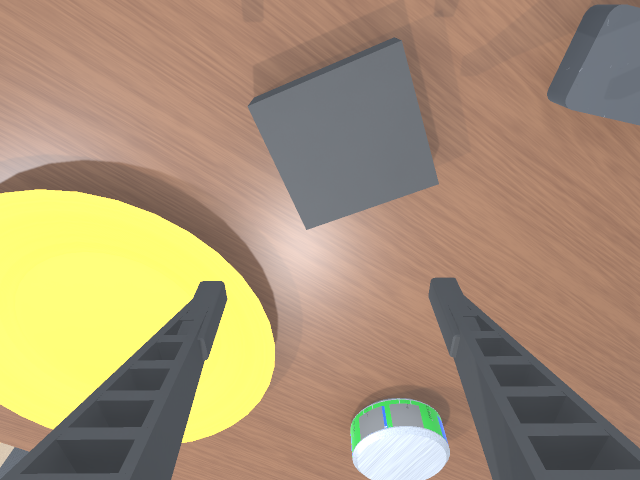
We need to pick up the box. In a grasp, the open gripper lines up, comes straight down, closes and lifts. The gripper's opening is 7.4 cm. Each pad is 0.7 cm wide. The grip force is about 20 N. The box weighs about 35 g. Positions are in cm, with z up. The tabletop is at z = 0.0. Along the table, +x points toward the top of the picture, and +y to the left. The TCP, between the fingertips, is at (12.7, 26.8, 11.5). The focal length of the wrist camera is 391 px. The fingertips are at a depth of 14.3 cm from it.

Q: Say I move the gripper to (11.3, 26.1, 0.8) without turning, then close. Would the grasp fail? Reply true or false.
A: true

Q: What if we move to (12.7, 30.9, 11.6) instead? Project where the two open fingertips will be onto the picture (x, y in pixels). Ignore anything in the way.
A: (113, 292) and (316, 289)

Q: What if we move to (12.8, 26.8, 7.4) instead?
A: (244, 231) and (408, 229)

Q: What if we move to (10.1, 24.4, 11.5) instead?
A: (295, 341) and (481, 339)
